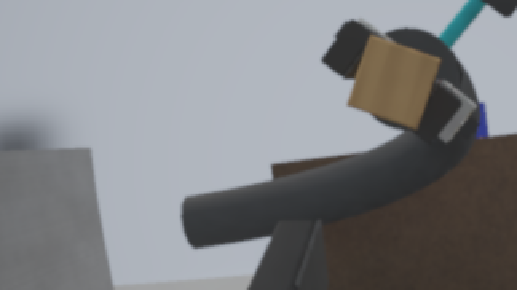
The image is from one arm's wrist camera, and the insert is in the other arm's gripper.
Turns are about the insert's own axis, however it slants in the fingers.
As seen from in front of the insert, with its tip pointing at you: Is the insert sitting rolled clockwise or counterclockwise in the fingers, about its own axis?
counterclockwise
